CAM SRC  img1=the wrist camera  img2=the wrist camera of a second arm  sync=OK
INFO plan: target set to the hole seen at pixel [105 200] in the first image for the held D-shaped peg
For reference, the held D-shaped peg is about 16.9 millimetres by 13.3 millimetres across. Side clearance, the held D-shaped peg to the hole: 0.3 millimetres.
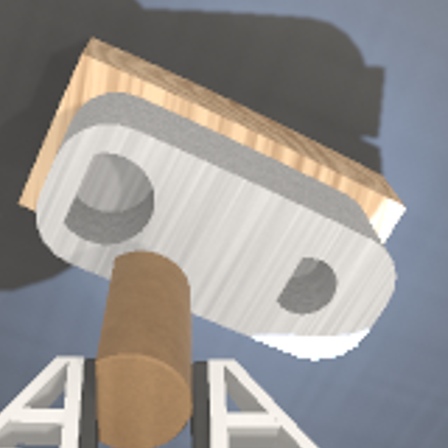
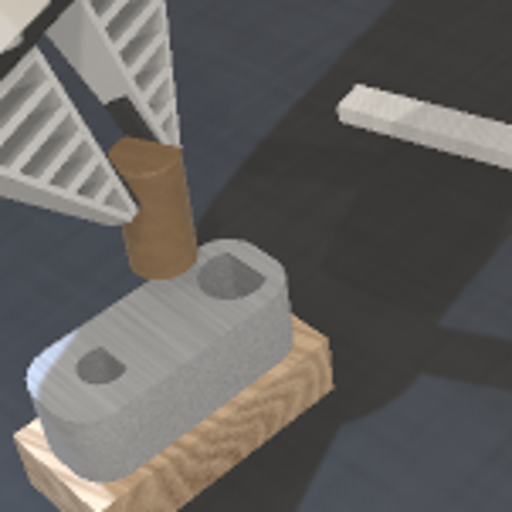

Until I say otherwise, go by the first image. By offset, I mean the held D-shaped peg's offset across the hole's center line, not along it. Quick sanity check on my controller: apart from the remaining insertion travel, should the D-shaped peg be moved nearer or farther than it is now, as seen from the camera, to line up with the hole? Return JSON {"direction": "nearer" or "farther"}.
{"direction": "nearer"}

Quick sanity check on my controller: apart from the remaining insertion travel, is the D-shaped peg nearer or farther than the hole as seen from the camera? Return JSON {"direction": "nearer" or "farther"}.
{"direction": "farther"}

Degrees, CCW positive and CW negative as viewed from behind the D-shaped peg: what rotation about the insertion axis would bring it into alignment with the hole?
-24°

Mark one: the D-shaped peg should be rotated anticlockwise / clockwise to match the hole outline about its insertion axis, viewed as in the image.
clockwise

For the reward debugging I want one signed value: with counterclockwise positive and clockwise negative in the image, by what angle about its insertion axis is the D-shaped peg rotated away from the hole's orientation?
24°

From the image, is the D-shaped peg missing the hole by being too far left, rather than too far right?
No
